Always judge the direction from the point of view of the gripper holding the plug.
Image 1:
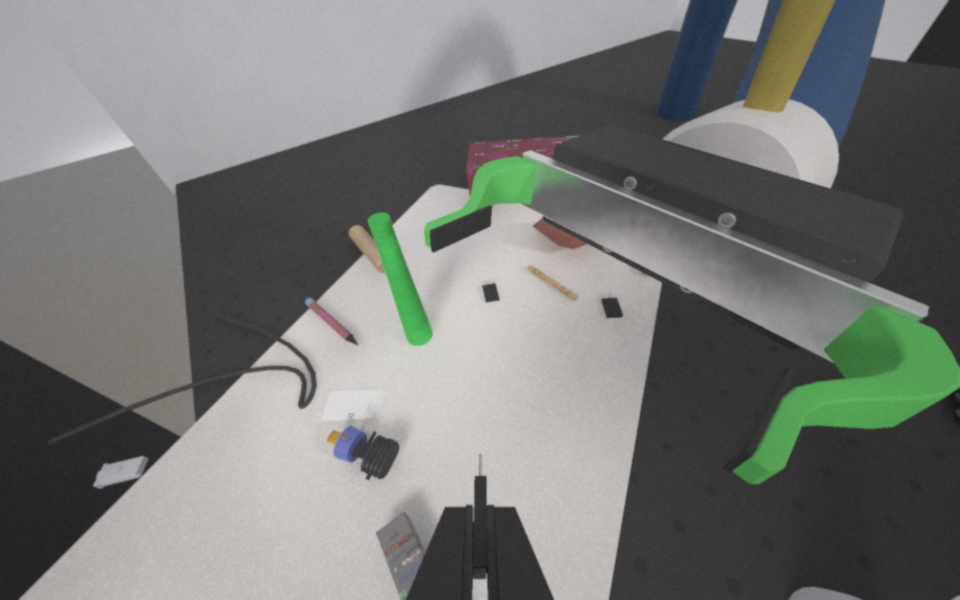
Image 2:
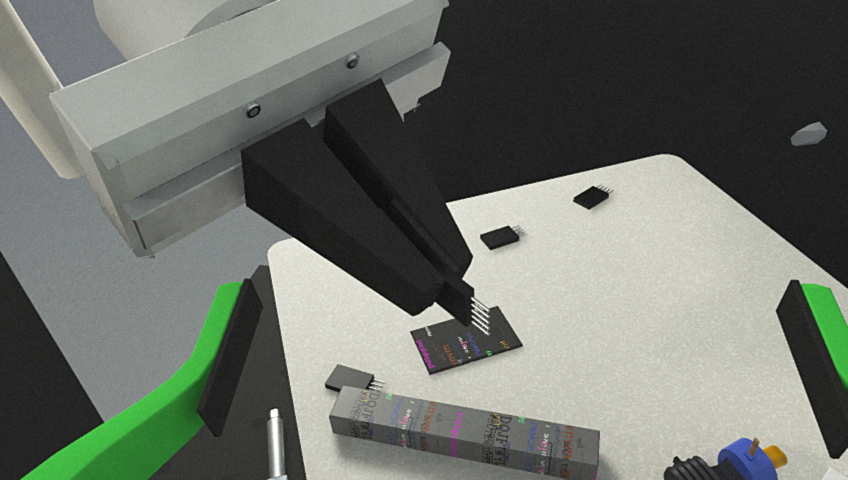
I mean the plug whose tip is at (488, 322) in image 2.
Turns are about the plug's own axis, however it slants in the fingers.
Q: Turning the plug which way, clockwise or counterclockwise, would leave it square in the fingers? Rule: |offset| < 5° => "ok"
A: ok
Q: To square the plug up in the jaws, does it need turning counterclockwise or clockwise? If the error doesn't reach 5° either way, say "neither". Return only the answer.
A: neither
